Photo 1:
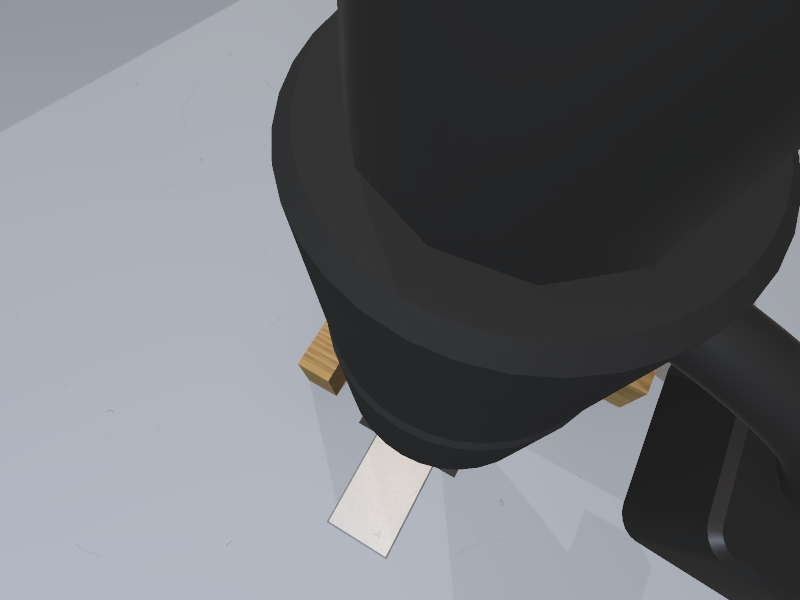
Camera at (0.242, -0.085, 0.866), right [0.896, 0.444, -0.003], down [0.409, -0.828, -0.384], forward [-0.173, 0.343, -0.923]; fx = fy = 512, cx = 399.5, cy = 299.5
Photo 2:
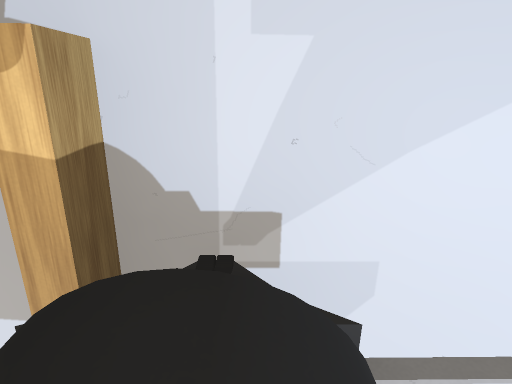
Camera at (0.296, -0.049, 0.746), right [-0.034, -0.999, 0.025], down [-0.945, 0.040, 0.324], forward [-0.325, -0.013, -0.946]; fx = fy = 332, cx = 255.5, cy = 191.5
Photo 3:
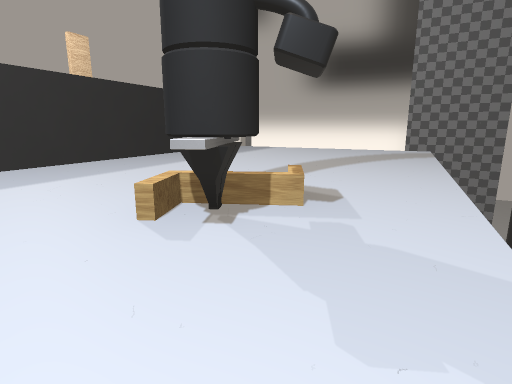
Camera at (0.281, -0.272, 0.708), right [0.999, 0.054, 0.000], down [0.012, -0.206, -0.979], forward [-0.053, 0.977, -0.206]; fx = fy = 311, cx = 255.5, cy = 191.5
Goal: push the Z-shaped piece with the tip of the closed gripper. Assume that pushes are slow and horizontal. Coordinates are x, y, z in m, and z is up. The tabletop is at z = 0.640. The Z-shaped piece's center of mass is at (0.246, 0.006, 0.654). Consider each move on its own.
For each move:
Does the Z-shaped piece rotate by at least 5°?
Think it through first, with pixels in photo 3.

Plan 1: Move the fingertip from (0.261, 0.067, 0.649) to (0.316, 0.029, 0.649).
Center of mass: (234, 187)
Path: (254, 181) to (307, 188)
Looking along the push, its line passes 0.059 m left of the center of mass.
Pushing on the left turns it clockwise.
Answer: Yes

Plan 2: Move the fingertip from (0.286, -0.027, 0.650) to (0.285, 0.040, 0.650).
Center of mass: (234, 187)
Path: (277, 200) to (276, 185)
Looking along the push, its line passes 0.039 m right of the center of mass.
Pushing on the right turns it counterclockwise.
Answer: Yes

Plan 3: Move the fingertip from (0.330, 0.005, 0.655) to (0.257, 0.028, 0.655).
Center of mass: (234, 187)
Path: (326, 187) to (247, 181)
Looking along the push, its line passes 0.025 m right of the center of mass.
Pushing on the right turns it counterclockwise.
Answer: Yes

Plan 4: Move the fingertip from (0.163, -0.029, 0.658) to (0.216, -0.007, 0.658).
Center of mass: (234, 187)
Path: (127, 189) to (198, 184)
The line of the push goes through the center of mass.
That leaves almost no lever to turn it.
Answer: No

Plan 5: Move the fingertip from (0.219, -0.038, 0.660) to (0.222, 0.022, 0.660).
Center of mass: (234, 187)
Path: (191, 189) to (210, 177)
Looking along the push, its line passes 0.026 m left of the center of mass.
Pushing on the left turns it clockwise.
Answer: Yes

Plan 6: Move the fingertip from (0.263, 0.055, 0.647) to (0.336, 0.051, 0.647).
Center of mass: (234, 187)
Path: (255, 185) to (324, 186)
Looking along the push, its line passes 0.049 m left of the center of mass.
Pushing on the left turns it clockwise.
Answer: Yes
